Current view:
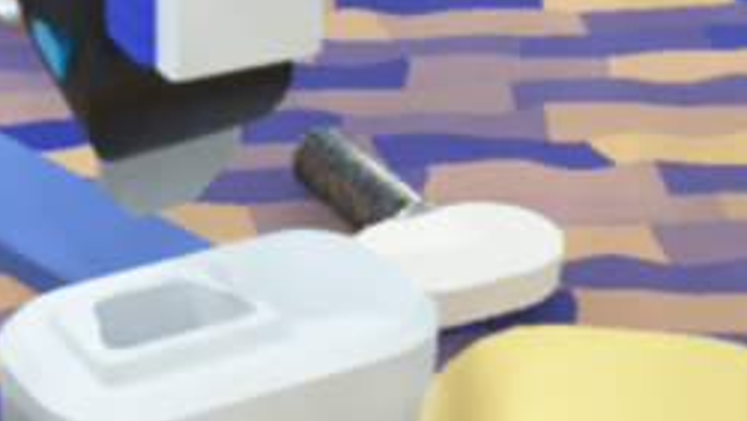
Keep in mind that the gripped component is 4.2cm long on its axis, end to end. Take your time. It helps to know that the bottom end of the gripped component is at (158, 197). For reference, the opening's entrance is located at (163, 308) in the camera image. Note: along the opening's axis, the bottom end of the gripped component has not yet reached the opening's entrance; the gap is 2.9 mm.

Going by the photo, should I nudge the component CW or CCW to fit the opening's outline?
Nudge it 6° CCW.
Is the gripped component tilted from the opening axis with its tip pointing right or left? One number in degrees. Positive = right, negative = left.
1
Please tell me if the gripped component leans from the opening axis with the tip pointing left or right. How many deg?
Right, 1 deg
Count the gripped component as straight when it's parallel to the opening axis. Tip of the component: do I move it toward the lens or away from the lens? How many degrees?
Toward the lens, 14°
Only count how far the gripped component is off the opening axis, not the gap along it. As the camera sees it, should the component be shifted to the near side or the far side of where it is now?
the near side
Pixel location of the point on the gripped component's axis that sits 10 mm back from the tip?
(155, 116)
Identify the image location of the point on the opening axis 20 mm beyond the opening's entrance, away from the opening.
(163, 110)
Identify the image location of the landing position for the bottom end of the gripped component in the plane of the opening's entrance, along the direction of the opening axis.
(158, 223)
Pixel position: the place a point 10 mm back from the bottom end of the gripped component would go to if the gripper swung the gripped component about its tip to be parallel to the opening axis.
(157, 103)
